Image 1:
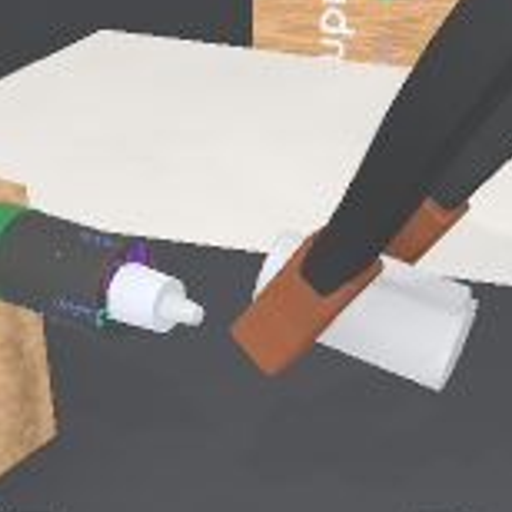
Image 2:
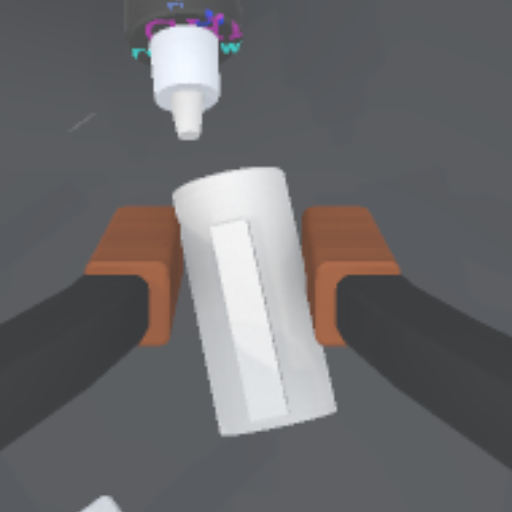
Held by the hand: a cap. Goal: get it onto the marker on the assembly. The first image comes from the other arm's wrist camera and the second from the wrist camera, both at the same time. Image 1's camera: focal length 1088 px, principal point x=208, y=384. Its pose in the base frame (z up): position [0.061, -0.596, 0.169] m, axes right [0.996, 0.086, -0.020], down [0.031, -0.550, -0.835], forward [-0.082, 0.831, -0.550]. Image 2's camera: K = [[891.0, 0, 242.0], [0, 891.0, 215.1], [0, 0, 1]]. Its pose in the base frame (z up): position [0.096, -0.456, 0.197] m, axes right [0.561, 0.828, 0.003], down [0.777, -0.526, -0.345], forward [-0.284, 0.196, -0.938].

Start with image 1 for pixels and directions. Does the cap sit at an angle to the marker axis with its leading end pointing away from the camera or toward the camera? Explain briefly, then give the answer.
If it were straight, the cap would be seen about 62° from end-on
It's seen about 75° from end-on
Its tail end leans 75 - 62 = 13° away from the camera, so its leading end points toward the camera
Answer: Toward
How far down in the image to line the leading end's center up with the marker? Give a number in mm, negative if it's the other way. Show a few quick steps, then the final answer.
Leading end at x=273, y=272, marker at x=198, y=315
Gap along the axis ≈ 12.2 mm
Pushed straight on, it lands at x=214, y=255
Its miss has a component of 62.5 px up in the image
Scale that way ≈ 5.69 px/mm
Offset = 62.5 / 5.69 = 11.0 mm
Answer: 11.0
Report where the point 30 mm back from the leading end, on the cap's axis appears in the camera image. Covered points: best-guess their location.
x=439, y=338
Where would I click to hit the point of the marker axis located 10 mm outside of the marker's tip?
x=245, y=331
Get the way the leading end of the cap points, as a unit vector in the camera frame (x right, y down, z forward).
[-0.88, -0.38, 0.28]
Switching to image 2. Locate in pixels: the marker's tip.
x=189, y=135
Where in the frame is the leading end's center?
x=227, y=182
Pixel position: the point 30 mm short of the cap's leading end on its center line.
x=273, y=397
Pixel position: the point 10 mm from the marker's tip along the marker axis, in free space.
x=192, y=196
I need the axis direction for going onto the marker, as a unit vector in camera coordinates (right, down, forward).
[-0.07, -0.94, 0.34]
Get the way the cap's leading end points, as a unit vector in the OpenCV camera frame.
[-0.21, -0.97, 0.16]
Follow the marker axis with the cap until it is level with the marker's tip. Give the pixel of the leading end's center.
x=222, y=105
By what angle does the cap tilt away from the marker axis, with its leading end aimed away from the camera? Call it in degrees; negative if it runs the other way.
-11
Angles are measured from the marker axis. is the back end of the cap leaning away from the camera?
yes
